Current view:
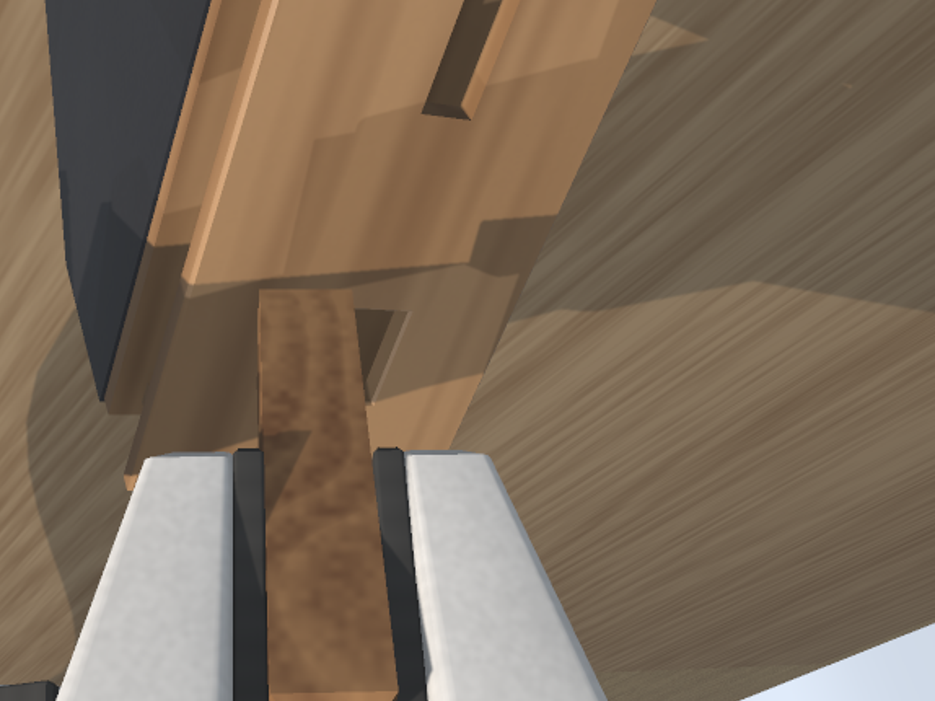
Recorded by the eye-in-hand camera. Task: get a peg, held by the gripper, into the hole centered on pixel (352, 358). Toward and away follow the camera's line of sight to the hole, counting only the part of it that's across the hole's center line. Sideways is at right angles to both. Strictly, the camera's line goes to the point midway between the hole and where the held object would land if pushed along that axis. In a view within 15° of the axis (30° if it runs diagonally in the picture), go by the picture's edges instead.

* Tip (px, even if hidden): (302, 332)
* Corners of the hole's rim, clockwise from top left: (330, 309), (409, 313), (371, 404), (295, 402)
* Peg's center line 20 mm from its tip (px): (315, 523)
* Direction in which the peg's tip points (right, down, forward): [-0.04, -0.63, 0.78]
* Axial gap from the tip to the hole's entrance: 13.0 mm
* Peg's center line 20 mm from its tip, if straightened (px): (382, 502)
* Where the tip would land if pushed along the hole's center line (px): (262, 246)
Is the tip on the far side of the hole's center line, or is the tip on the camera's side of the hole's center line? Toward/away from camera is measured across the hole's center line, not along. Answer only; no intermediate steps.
Camera's side
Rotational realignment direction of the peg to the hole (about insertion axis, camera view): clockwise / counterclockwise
clockwise
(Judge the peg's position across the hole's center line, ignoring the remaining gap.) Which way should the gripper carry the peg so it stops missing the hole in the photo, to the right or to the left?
It should carry it to the right.
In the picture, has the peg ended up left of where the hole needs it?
Yes
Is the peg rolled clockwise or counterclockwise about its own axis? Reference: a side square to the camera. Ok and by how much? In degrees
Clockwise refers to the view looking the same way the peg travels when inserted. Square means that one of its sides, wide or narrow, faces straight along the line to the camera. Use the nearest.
5 degrees clockwise
